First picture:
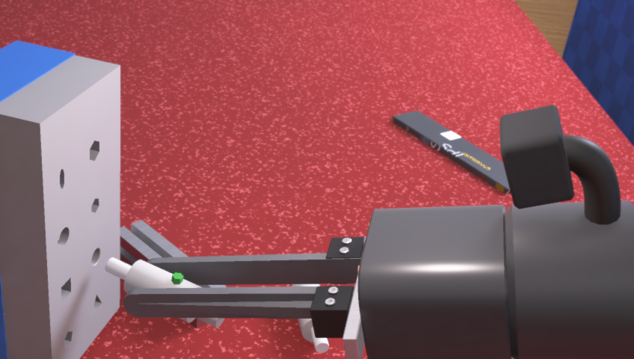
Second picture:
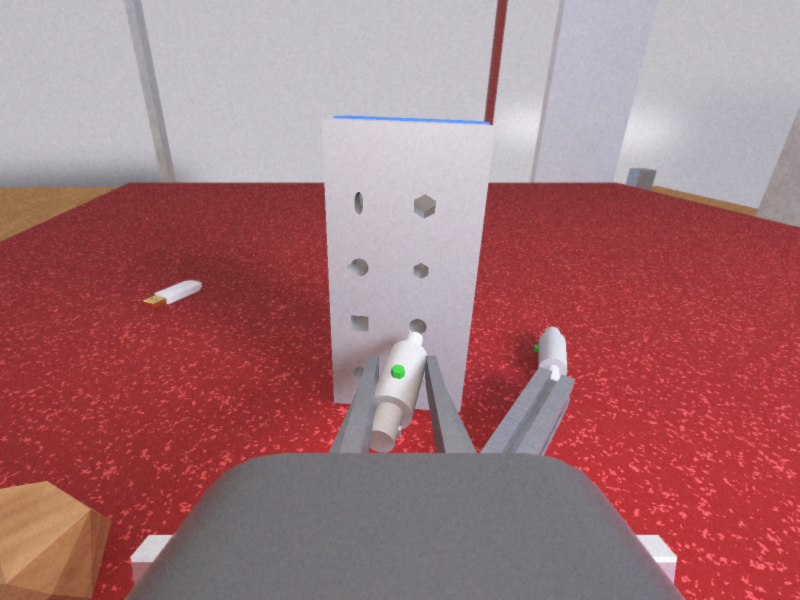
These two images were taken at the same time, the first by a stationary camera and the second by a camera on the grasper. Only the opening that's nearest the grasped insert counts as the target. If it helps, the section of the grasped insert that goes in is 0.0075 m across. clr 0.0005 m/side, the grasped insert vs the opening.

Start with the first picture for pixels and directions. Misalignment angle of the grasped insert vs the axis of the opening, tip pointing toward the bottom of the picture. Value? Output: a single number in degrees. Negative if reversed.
-9.6
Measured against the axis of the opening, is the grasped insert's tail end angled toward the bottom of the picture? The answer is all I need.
Yes
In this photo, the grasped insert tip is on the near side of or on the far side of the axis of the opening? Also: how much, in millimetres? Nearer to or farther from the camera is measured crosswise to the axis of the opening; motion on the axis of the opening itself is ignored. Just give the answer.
0.6 mm to the far side
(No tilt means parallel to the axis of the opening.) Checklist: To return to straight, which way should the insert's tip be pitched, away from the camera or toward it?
The tip should be pitched 3.5° toward the camera.
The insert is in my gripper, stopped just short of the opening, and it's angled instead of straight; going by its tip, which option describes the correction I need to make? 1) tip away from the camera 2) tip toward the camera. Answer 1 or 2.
2
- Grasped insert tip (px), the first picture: [109, 264]
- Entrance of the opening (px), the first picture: [96, 256]
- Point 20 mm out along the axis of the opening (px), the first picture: [133, 266]
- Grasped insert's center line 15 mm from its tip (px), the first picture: [134, 276]
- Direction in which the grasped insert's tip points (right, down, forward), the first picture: [-0.90, -0.37, 0.25]
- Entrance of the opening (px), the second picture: [417, 327]
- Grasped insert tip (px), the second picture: [415, 338]
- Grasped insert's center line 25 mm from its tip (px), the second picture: [403, 371]
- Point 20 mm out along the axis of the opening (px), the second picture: [415, 348]
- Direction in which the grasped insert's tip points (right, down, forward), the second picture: [0.22, -0.49, 0.84]
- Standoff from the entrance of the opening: 7.6 mm
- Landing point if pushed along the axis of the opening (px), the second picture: [415, 330]
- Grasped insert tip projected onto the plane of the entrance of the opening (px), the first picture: [95, 260]
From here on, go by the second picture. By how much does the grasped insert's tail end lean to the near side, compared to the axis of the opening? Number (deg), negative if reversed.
-5.4
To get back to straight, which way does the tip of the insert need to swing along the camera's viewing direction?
Away from the camera
